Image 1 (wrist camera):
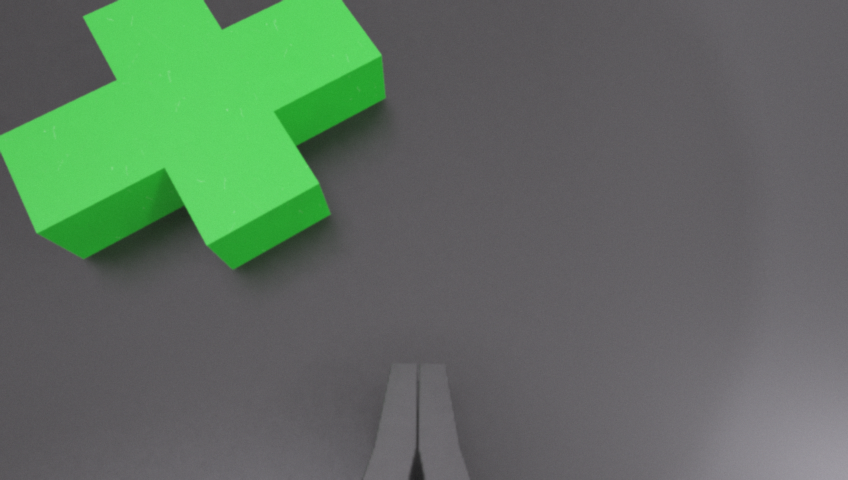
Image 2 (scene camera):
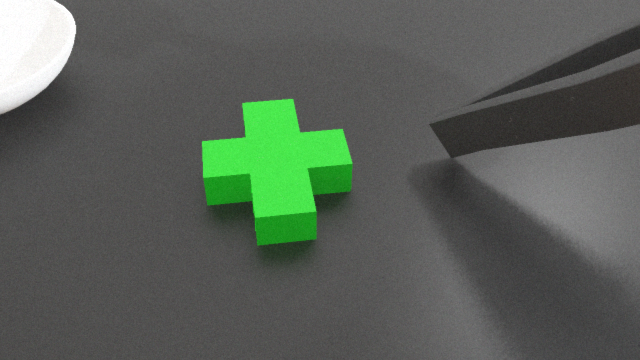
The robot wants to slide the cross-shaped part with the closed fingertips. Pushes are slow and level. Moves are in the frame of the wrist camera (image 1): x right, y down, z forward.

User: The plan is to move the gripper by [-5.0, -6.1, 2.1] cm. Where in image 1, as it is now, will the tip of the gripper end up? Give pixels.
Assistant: [220, 135]

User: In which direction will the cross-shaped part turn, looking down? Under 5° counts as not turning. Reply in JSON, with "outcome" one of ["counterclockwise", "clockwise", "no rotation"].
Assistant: {"outcome": "no rotation"}
